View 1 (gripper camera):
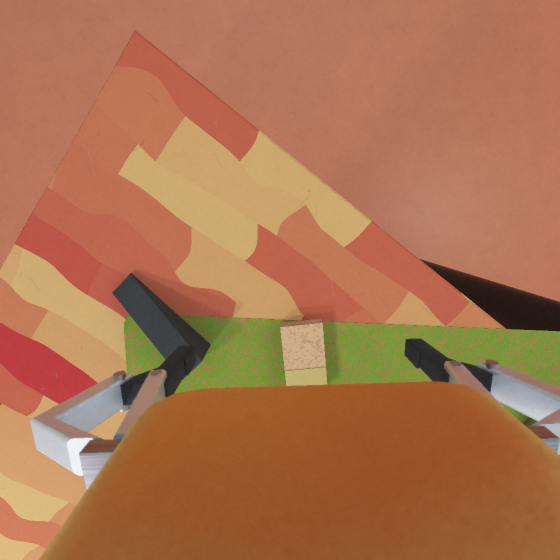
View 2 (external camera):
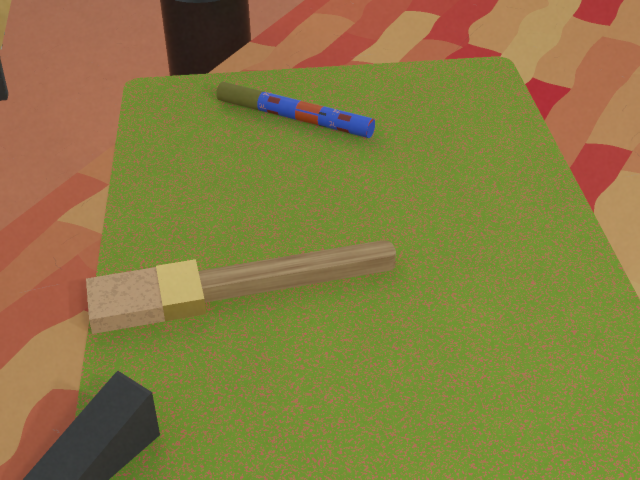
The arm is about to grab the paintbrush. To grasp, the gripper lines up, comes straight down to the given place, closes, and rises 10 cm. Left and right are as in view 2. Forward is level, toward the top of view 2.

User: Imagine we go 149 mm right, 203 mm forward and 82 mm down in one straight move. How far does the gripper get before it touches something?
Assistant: All the way
